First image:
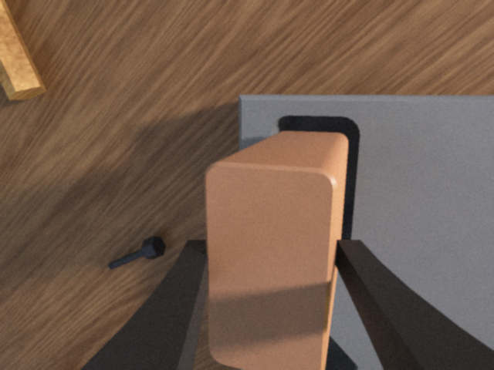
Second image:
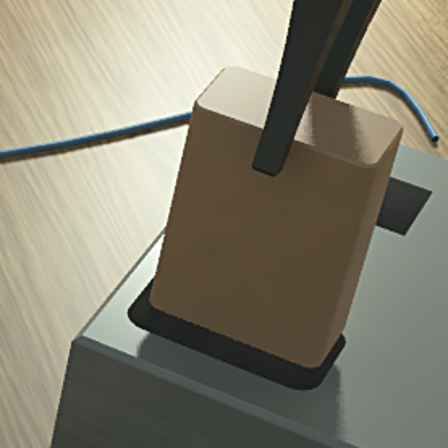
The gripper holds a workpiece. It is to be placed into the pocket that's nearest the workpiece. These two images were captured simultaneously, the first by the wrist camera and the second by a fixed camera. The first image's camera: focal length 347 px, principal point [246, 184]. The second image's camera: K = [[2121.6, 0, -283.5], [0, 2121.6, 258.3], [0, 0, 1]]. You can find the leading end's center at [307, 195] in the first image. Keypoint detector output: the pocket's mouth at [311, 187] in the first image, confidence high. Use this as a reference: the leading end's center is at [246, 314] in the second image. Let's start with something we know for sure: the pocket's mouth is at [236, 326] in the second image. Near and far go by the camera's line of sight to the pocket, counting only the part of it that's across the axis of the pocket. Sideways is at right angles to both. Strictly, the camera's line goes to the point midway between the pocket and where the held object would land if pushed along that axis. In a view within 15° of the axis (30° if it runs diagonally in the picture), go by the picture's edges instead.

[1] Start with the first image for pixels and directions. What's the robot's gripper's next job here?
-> It's lined up and straight, so guide it straight in.
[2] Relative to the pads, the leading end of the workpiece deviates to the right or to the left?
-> Right
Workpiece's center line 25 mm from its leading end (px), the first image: [296, 218]
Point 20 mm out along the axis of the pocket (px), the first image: [303, 202]
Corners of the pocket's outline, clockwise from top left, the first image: [271, 114], [361, 116], [349, 257], [268, 246]
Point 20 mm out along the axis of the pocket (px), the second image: [251, 267]
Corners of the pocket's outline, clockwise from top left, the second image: [165, 261], [352, 333], [312, 397], [118, 320]
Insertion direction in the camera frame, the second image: [-0.06, 0.80, 0.60]
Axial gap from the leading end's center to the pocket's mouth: 5 mm
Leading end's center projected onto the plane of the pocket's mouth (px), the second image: [242, 330]
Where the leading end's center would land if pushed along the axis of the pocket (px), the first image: [309, 192]
